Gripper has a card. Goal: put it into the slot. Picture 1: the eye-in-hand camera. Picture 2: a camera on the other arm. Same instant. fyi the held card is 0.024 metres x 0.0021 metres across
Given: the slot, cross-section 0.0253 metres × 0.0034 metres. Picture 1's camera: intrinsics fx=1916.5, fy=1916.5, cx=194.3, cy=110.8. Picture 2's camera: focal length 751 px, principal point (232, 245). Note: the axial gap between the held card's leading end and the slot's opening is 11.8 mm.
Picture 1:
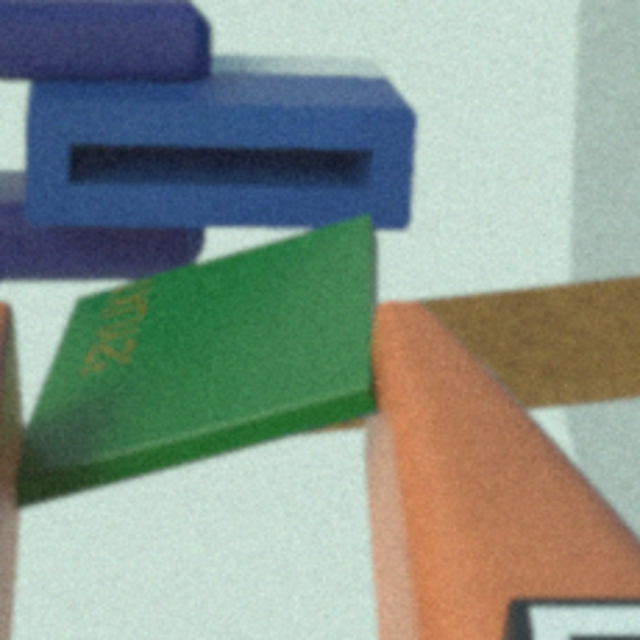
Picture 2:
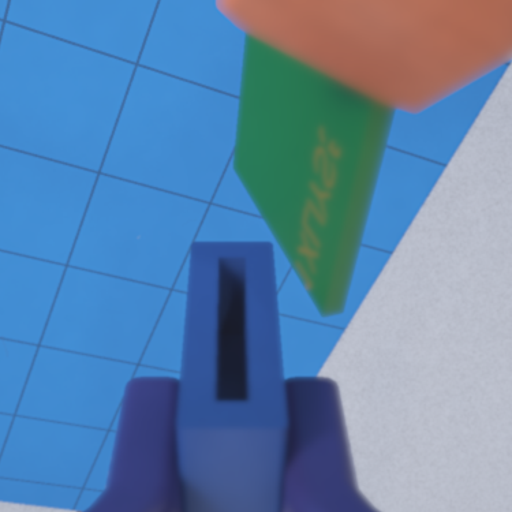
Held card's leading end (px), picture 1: (226, 267)
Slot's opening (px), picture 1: (220, 166)
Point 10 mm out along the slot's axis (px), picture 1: (230, 196)
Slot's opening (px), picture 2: (232, 320)
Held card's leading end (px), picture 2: (282, 234)
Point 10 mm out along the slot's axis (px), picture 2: (232, 246)
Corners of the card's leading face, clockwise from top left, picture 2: (233, 169), (249, 166), (342, 313), (322, 318)
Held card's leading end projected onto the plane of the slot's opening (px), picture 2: (278, 321)
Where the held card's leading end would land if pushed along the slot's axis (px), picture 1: (215, 226)
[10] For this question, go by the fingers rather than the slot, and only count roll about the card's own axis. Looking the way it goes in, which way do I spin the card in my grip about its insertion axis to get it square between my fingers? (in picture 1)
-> Clockwise
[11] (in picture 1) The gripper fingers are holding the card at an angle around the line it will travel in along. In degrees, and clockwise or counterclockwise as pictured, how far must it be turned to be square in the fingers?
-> 19 degrees, clockwise
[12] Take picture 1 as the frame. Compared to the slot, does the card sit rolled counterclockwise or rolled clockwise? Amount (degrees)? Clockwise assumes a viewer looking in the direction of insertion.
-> Counterclockwise, 21°
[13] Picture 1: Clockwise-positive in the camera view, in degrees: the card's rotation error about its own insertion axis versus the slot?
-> -21°
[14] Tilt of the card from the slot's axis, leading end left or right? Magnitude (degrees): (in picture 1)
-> Right, 9°
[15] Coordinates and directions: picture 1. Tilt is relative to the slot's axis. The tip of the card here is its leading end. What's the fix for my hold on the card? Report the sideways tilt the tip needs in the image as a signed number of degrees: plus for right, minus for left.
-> -9°
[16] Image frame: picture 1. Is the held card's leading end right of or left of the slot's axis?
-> Left
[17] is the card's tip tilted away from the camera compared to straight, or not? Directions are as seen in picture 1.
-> no
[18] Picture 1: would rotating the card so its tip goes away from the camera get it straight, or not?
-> yes
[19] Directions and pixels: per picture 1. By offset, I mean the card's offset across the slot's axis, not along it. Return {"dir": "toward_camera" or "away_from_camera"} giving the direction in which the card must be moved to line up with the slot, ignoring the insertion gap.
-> {"dir": "toward_camera"}
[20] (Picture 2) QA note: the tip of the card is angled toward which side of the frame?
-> Left
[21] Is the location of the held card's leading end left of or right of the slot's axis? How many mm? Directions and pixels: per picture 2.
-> Right, 5 mm
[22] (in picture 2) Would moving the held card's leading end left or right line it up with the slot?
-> Left
